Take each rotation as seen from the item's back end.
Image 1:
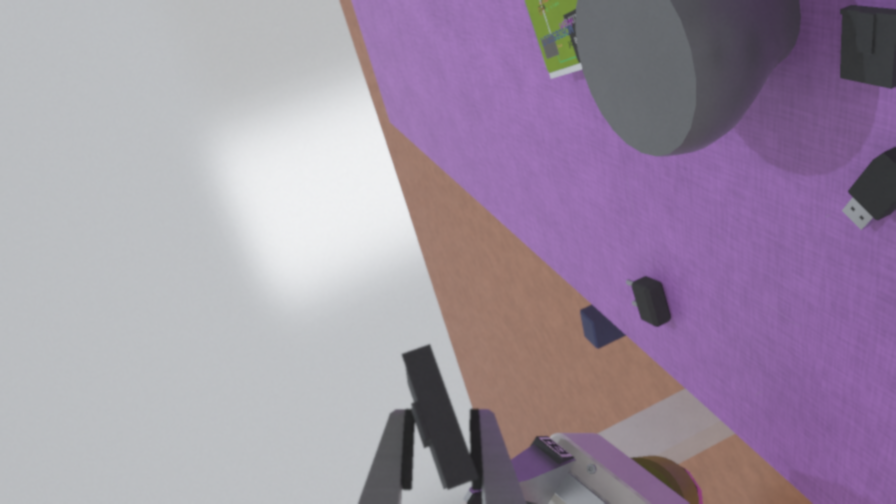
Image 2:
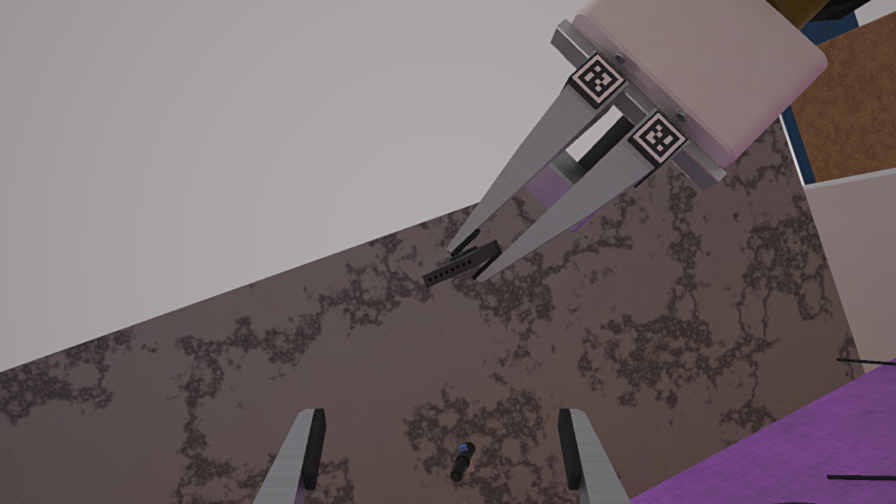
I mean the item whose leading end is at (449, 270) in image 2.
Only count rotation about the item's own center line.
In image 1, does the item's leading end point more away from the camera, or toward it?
away
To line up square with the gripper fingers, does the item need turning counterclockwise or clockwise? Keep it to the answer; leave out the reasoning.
clockwise
